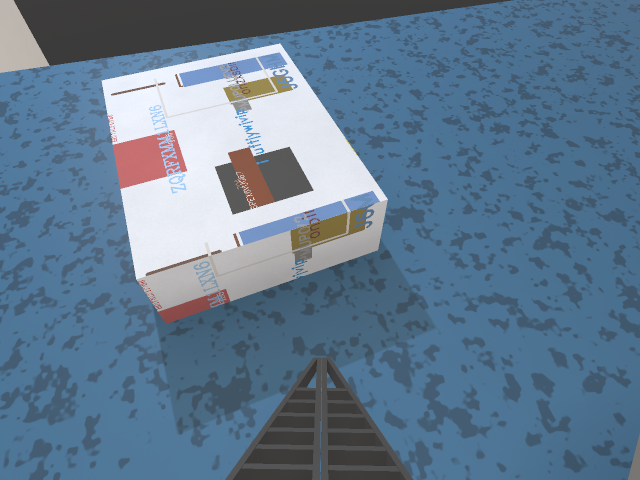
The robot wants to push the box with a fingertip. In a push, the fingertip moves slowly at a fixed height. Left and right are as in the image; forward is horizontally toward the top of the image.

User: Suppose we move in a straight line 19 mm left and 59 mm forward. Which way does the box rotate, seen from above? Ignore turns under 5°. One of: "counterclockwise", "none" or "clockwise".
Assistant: none
